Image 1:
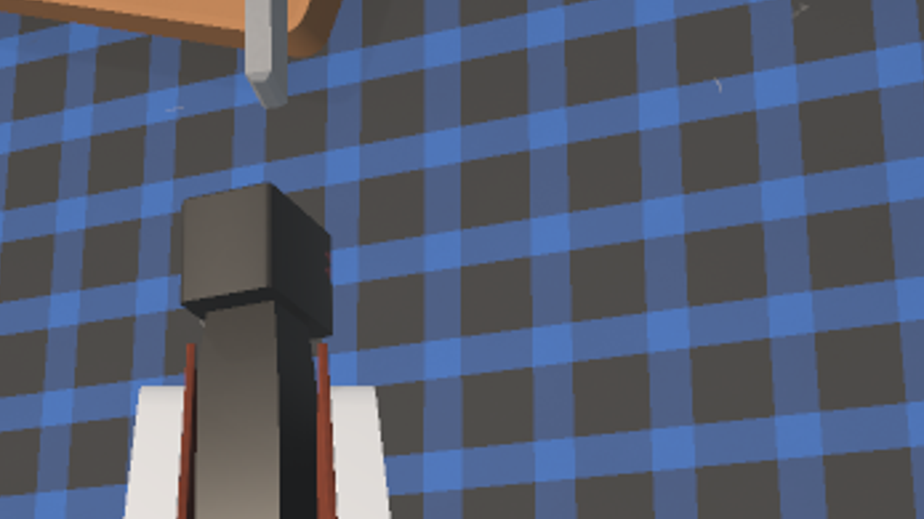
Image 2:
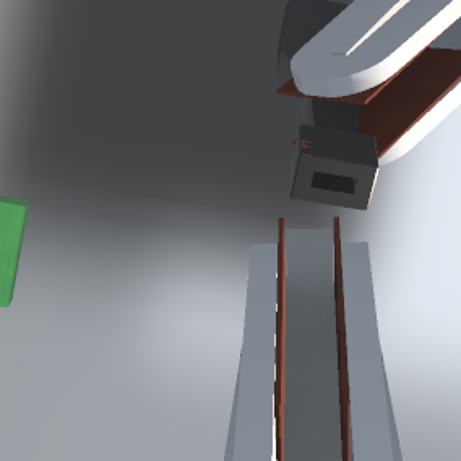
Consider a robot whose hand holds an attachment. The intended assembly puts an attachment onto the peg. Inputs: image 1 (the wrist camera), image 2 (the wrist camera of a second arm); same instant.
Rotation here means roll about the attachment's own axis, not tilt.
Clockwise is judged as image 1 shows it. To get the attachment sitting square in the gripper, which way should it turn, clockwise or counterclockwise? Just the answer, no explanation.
Clockwise

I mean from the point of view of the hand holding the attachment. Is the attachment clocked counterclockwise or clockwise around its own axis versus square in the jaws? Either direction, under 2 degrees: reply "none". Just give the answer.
Counterclockwise

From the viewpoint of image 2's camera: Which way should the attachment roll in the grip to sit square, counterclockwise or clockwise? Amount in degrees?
Counterclockwise, 26 degrees

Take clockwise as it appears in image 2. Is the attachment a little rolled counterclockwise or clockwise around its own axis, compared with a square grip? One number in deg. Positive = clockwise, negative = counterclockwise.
26
